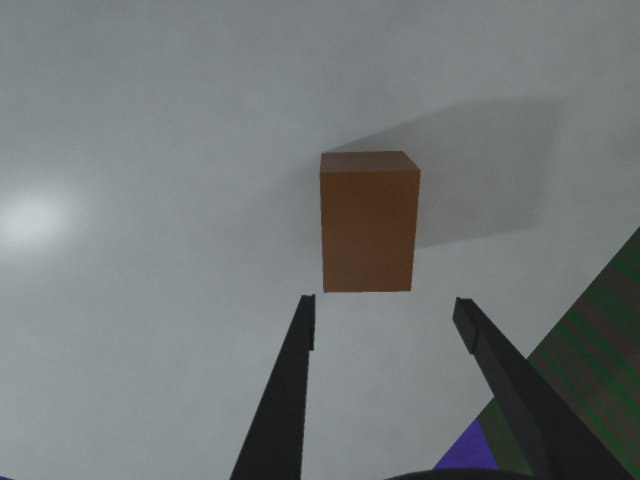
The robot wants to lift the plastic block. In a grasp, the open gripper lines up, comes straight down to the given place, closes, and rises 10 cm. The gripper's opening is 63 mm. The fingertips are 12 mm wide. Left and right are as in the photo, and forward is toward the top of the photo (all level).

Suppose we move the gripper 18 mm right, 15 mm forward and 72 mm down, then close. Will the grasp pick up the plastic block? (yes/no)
no
